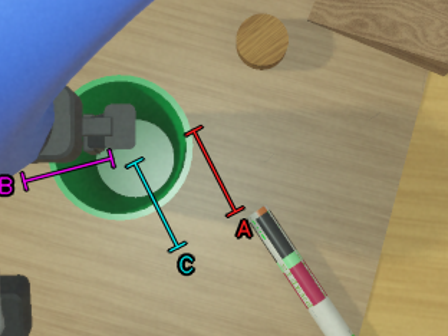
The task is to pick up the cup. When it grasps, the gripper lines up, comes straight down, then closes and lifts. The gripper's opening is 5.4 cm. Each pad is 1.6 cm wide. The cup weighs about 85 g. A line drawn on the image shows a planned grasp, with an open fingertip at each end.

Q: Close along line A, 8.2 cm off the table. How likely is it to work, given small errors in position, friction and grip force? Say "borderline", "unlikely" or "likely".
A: unlikely
